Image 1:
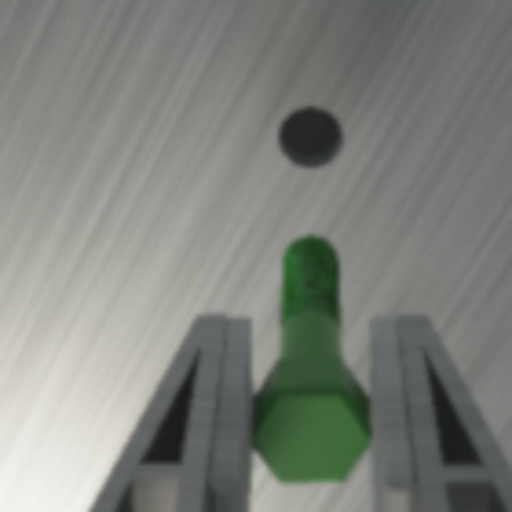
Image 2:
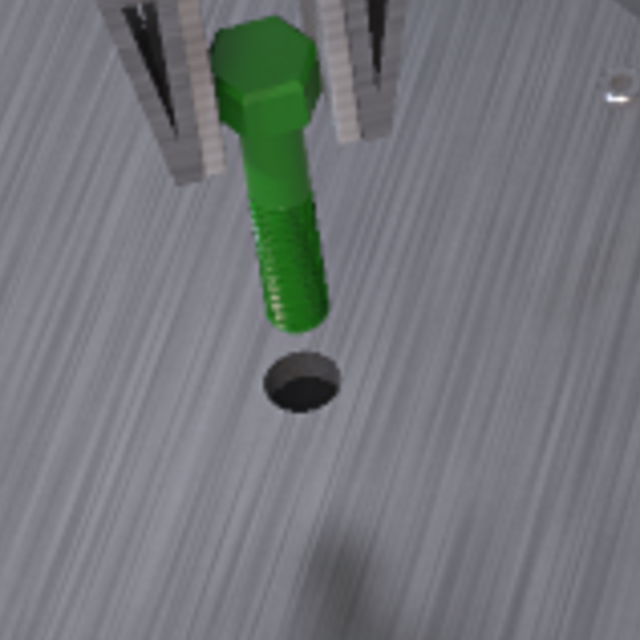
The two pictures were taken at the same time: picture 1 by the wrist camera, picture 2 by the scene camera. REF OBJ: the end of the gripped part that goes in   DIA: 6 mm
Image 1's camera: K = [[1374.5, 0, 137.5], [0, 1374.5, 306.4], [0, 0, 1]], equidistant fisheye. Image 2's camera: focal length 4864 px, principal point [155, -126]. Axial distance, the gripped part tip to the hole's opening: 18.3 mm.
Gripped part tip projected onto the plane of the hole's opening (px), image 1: [310, 192]
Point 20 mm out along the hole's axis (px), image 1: [311, 205]
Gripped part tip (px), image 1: [310, 259]
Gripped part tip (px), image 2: [298, 310]
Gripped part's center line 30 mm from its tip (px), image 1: [310, 410]
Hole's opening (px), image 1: [310, 137]
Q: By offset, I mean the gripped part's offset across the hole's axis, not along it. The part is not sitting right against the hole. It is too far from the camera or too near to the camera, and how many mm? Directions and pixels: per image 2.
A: Too near to the camera, by 6.7 mm.
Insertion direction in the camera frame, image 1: [0.11, -0.45, 0.88]
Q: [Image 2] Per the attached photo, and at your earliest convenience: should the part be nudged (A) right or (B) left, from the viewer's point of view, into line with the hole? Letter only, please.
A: B
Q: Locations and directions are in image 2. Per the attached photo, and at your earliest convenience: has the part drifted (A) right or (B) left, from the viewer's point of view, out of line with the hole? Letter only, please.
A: A
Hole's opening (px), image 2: [302, 381]
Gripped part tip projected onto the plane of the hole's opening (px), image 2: [317, 435]
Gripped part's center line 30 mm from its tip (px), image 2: [264, 90]
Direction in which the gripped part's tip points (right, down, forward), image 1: [0.11, -0.45, 0.88]
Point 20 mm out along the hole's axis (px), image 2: [281, 245]
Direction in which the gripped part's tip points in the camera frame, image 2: [0.12, 0.70, 0.70]
